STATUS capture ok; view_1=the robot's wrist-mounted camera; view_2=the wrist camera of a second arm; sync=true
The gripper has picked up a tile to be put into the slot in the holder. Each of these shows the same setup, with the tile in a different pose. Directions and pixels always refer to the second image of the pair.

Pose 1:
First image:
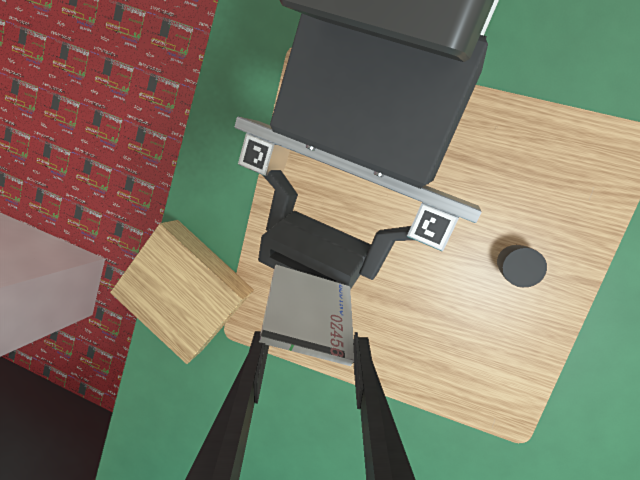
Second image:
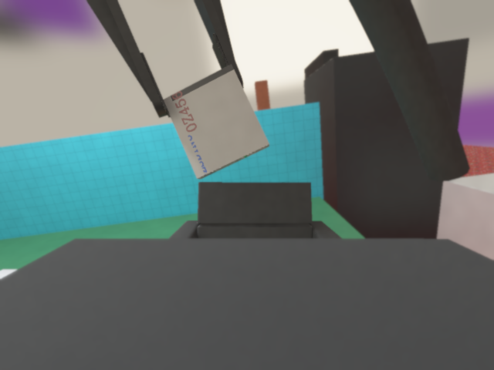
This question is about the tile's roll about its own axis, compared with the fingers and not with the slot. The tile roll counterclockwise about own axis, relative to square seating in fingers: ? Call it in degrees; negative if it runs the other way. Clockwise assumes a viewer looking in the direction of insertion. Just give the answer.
-16.9
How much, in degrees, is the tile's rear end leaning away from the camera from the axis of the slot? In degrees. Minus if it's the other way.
0.0
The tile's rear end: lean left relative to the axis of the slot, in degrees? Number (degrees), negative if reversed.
24.4
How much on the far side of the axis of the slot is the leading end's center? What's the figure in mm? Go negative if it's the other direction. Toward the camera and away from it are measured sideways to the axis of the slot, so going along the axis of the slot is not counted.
-5.1
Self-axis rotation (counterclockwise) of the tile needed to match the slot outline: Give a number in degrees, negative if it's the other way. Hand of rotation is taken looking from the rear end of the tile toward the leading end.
7.8
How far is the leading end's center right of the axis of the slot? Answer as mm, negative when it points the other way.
-9.4
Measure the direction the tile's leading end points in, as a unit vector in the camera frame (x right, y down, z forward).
[0.41, 0.91, -0.09]

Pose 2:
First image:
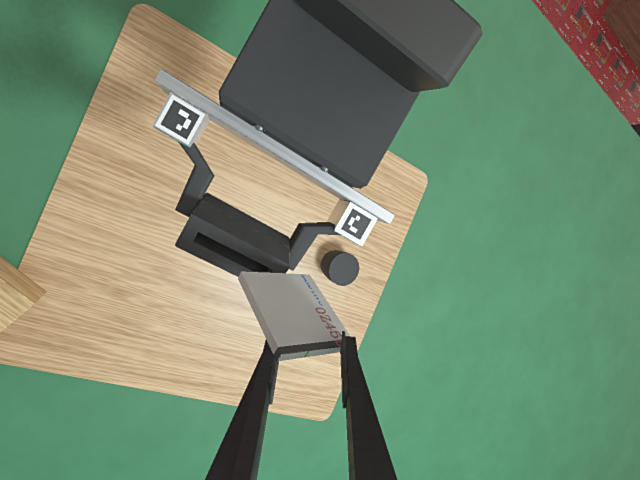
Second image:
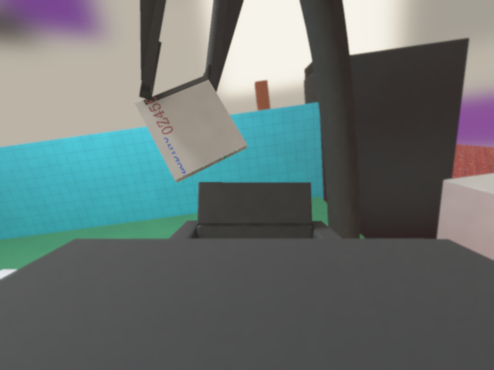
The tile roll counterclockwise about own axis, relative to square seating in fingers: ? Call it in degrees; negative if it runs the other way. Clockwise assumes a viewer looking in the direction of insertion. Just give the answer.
-28.2
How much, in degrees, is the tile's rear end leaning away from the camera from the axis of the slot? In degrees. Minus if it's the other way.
5.0
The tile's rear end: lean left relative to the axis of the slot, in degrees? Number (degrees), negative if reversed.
29.4
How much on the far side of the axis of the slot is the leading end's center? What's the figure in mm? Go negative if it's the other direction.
-3.6
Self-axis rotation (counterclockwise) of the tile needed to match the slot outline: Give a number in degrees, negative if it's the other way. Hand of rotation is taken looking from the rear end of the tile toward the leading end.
-7.5
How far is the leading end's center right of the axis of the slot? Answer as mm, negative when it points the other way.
-18.7
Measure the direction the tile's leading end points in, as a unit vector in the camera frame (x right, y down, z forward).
[0.49, 0.86, -0.13]

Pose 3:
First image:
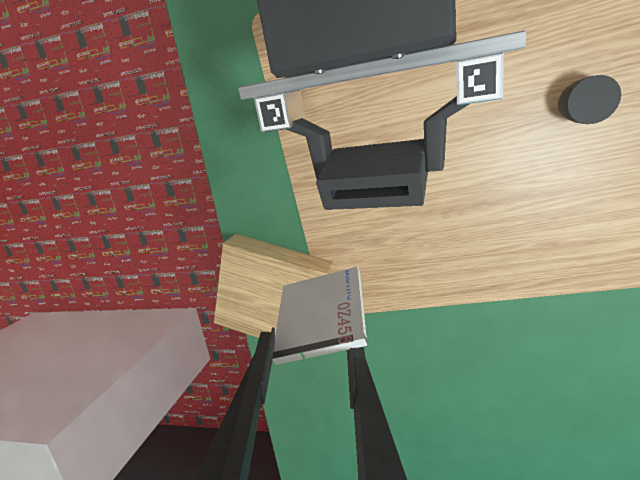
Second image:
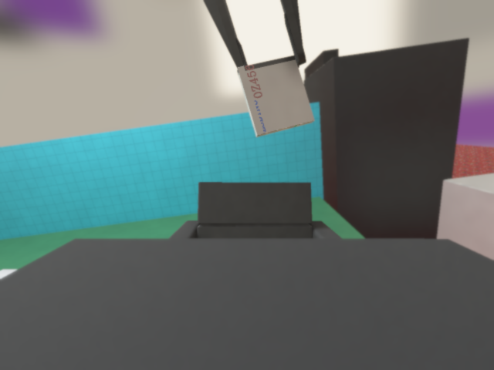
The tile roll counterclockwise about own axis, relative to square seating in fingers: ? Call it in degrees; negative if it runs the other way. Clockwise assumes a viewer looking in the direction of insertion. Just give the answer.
22.6
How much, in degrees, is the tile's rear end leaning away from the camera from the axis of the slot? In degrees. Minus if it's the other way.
-6.7
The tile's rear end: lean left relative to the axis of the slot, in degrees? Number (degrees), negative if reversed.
15.8
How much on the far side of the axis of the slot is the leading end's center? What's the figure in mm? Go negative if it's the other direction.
23.0
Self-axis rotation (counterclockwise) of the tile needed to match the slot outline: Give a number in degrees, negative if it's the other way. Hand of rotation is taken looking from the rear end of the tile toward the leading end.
-5.6
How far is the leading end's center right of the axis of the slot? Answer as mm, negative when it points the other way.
16.2
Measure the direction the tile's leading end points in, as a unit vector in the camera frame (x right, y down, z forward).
[0.28, 0.96, -0.02]

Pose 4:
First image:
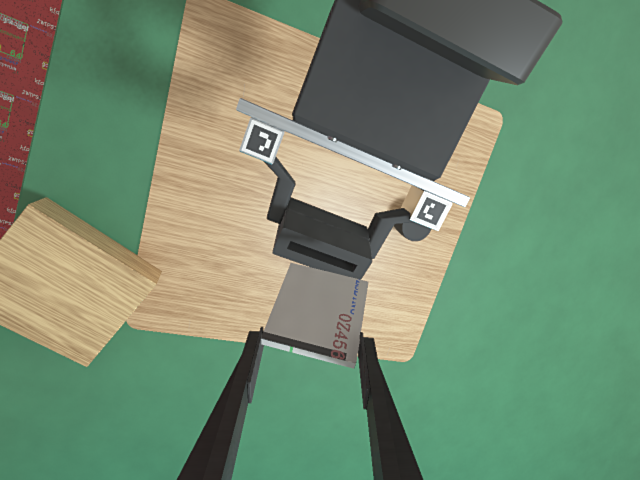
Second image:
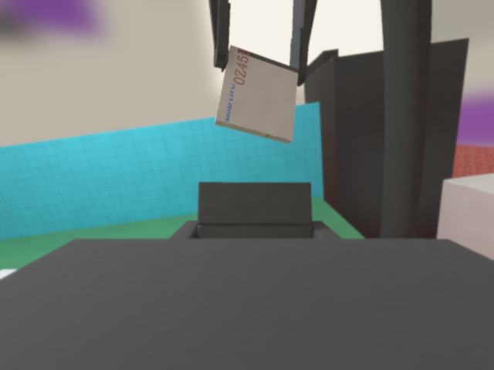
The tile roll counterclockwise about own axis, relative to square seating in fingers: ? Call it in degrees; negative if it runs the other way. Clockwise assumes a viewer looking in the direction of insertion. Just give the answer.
-4.6
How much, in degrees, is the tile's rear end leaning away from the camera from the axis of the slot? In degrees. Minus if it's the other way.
9.8
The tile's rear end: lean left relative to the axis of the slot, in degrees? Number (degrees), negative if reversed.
-7.1
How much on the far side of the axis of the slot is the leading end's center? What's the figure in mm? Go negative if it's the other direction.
-7.5
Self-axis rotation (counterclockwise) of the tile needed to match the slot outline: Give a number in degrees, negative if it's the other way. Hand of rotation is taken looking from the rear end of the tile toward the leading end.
-15.0
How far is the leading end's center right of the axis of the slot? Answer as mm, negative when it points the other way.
0.0
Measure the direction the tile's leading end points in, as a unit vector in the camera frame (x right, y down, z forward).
[-0.13, 0.95, -0.27]

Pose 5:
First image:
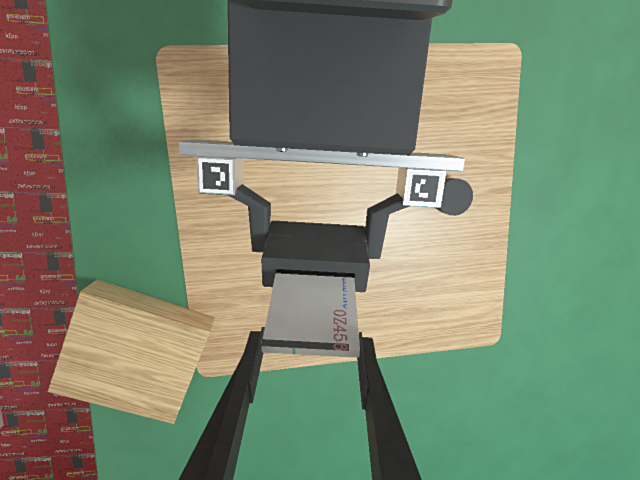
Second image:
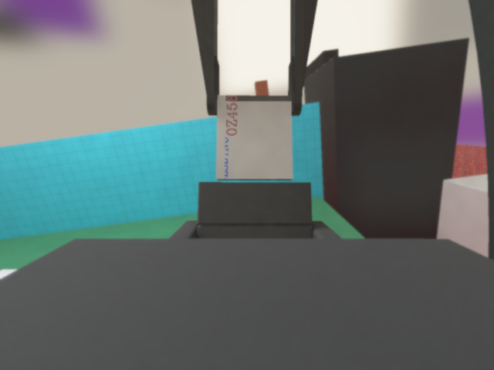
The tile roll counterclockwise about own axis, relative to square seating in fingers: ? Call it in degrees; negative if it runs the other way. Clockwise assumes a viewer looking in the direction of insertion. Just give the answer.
0.0
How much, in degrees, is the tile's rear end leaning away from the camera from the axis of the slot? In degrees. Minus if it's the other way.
0.0
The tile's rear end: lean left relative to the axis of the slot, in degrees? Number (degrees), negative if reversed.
0.0
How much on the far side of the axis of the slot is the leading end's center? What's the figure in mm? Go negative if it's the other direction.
0.0
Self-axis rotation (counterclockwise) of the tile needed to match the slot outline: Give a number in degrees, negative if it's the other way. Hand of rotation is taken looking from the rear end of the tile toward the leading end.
0.0
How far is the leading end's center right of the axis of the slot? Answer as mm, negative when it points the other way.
0.0
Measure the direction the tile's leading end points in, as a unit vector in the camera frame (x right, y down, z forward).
[0.00, 0.99, -0.11]

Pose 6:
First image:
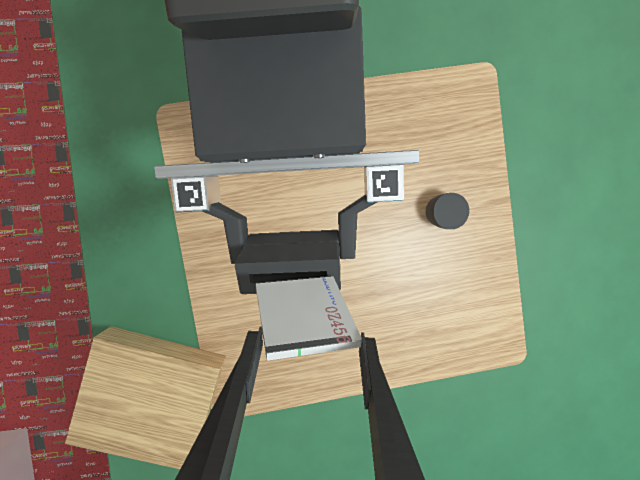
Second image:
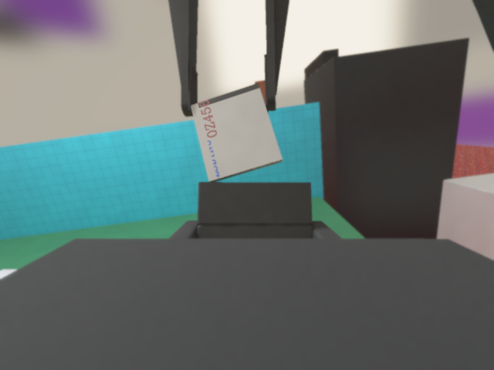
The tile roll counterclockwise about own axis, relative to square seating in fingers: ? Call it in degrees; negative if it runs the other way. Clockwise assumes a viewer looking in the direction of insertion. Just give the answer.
-0.5
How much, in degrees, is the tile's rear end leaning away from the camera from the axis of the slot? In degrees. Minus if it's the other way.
4.8
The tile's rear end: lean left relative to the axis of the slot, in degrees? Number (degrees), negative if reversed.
15.5
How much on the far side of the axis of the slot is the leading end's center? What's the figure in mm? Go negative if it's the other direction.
-0.5
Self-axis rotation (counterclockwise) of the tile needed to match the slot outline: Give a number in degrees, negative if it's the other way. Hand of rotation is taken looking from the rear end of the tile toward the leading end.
7.3
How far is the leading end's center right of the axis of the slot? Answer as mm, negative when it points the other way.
-3.9
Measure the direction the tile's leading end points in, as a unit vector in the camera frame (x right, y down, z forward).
[0.27, 0.95, -0.19]
